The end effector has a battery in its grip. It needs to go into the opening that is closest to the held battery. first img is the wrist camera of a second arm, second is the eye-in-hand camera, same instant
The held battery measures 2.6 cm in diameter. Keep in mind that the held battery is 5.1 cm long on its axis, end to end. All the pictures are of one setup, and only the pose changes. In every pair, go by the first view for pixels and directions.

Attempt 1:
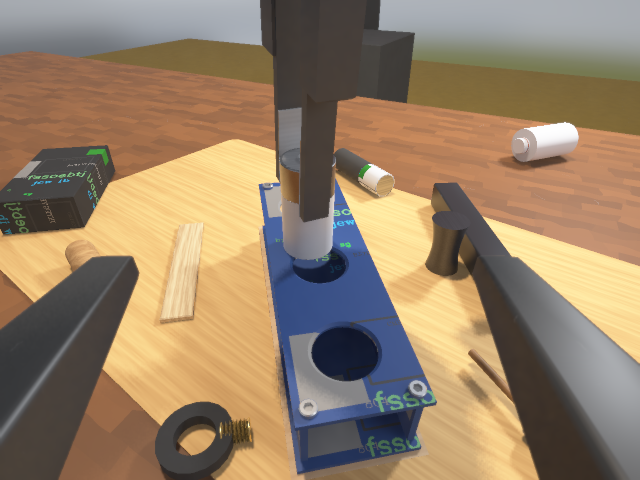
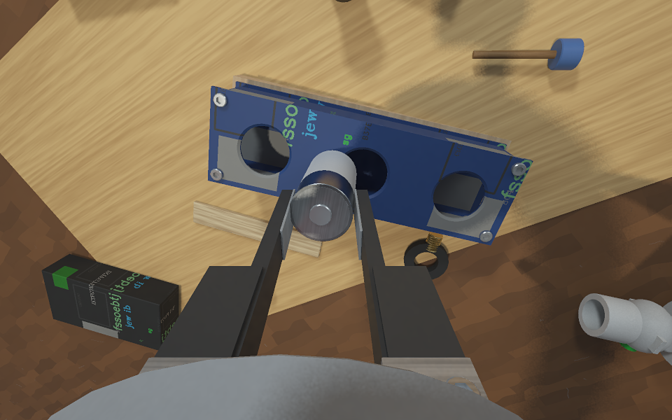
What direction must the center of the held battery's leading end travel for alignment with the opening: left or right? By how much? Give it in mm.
right, 6.0 mm
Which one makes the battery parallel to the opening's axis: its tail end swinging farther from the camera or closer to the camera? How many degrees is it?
0°

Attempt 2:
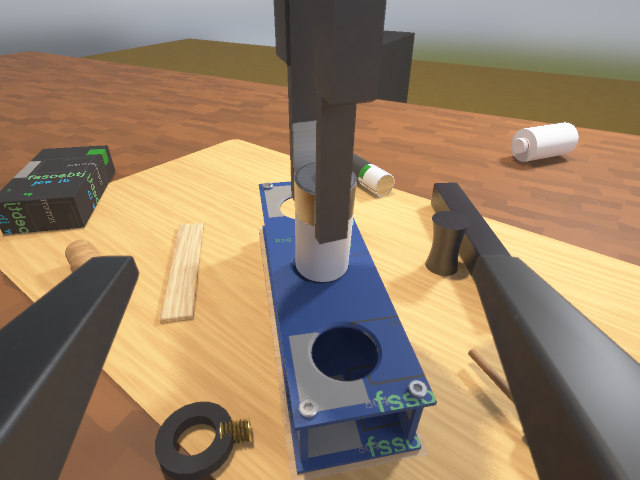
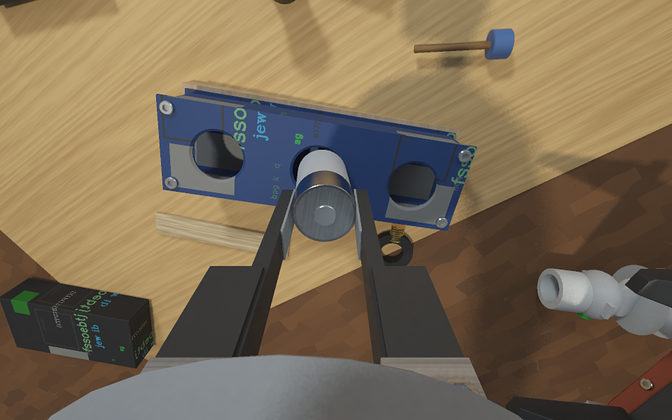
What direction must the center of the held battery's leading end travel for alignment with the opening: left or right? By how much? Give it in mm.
left, 1.3 mm
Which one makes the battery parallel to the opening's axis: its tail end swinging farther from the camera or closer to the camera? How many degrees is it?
farther, 4°
